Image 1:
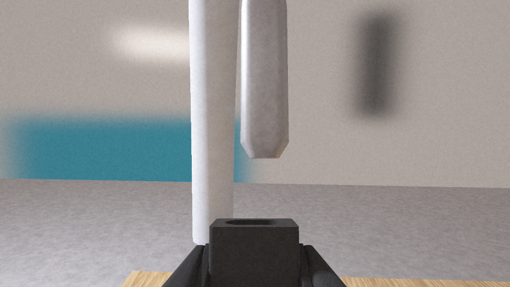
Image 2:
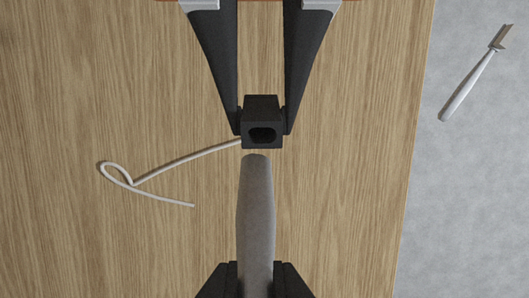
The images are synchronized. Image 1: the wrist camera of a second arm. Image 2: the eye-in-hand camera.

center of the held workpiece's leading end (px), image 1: [264, 158]
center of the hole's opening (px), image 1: [254, 222]
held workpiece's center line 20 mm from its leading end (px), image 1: [264, 83]
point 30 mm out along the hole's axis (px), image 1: [254, 100]
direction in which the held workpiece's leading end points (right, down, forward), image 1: [0.00, 0.99, -0.12]
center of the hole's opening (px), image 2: [261, 135]
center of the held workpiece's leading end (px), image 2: [256, 158]
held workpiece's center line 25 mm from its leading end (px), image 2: [255, 191]
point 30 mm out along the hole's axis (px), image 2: [262, 167]
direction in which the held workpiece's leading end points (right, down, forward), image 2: [-0.02, -0.45, 0.89]
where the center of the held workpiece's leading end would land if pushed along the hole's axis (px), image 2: [256, 142]
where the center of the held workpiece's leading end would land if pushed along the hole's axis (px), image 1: [264, 220]
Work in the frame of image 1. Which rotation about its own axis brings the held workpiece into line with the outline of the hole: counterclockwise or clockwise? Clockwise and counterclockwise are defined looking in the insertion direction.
counterclockwise
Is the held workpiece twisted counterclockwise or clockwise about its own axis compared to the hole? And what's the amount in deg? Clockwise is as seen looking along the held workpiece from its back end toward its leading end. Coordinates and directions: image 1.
9 degrees clockwise
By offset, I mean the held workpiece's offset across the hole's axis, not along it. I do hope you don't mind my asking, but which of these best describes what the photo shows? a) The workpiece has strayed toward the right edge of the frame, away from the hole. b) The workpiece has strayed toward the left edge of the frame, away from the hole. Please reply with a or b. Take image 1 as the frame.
a
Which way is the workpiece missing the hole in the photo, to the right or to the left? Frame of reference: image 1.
It's missing it to the right.
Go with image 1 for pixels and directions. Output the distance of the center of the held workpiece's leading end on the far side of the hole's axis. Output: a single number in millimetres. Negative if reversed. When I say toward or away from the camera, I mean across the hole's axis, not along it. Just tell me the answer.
3
